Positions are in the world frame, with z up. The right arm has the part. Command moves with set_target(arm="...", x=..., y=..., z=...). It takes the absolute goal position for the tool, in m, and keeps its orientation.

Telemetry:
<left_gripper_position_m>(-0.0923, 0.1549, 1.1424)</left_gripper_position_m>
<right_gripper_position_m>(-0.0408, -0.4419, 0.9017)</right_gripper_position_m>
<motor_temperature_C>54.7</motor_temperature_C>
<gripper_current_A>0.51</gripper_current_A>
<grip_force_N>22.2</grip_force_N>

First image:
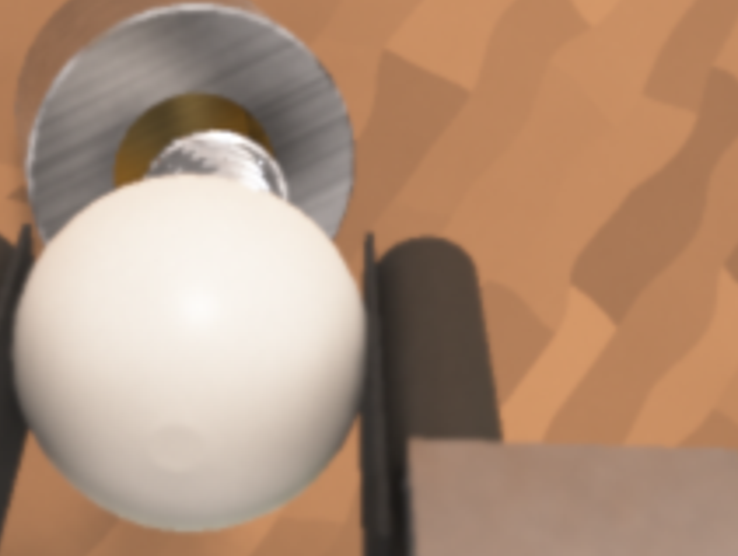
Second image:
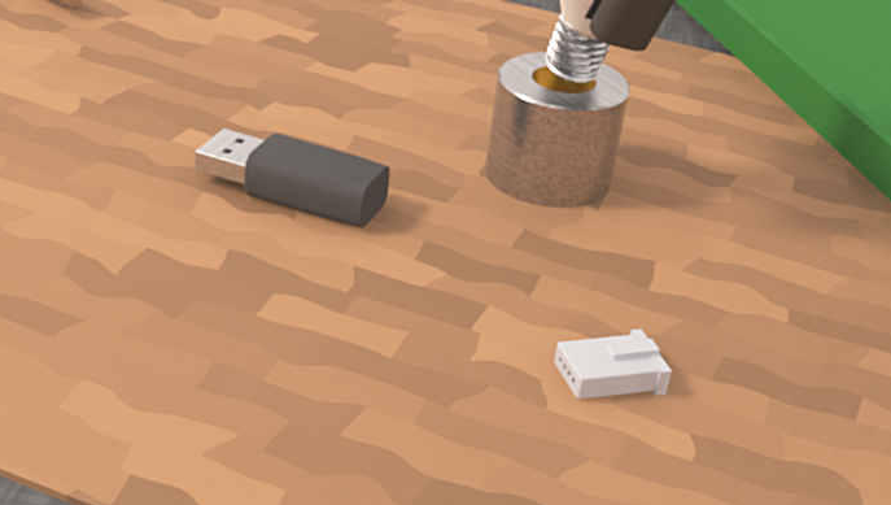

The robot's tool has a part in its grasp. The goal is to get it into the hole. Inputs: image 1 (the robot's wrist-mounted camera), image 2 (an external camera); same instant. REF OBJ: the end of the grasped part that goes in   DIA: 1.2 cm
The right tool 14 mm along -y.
set_target(arm="right", x=-0.0408, y=-0.4559, z=0.9017)
